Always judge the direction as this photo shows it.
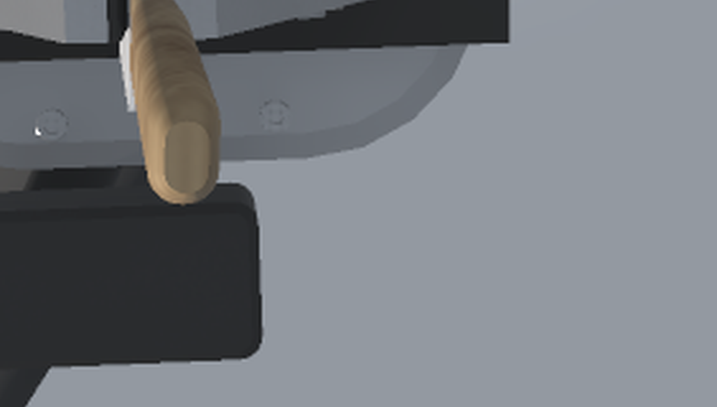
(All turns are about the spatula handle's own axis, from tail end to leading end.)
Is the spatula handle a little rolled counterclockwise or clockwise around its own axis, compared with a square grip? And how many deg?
Clockwise, 4°
